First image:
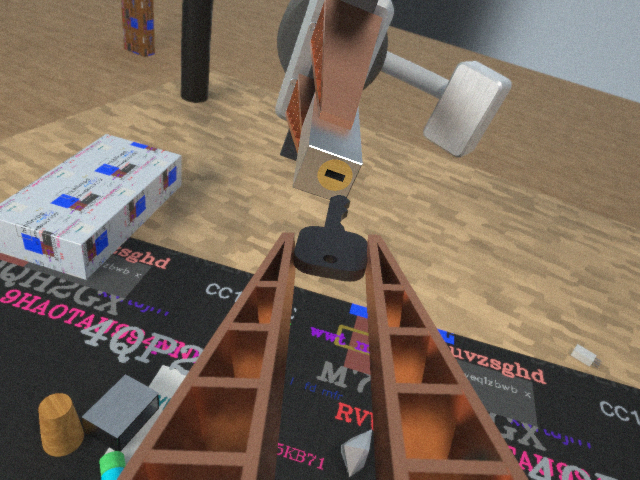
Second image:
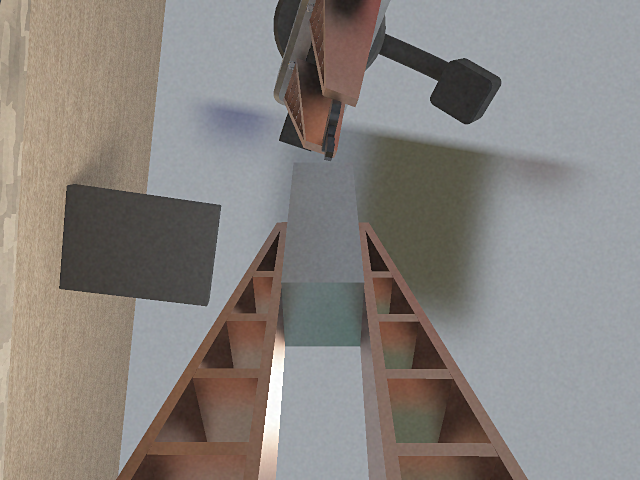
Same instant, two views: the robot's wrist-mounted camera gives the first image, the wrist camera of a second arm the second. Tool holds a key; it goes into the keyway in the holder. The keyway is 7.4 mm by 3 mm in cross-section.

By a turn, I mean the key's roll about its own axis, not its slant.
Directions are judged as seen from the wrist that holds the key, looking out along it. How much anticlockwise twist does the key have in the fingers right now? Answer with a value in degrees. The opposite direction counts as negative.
-8
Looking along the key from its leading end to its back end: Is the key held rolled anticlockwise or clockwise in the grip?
Anticlockwise
